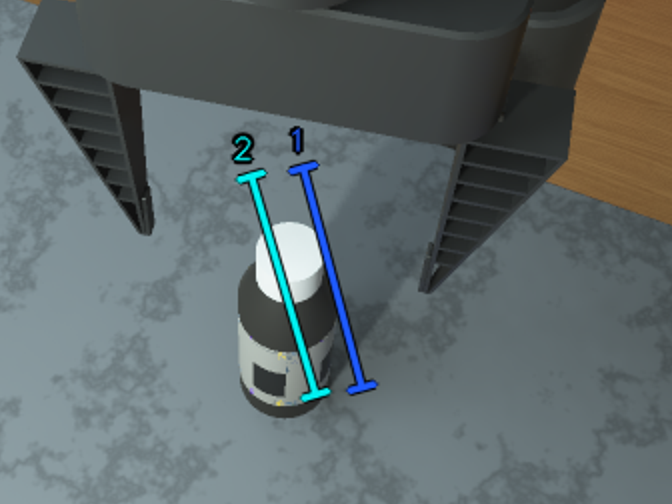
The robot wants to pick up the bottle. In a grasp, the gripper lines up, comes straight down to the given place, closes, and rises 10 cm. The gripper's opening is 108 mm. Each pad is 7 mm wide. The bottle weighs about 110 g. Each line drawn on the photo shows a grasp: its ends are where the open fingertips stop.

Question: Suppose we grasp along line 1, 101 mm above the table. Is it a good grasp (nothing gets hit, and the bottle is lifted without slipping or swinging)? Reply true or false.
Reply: false
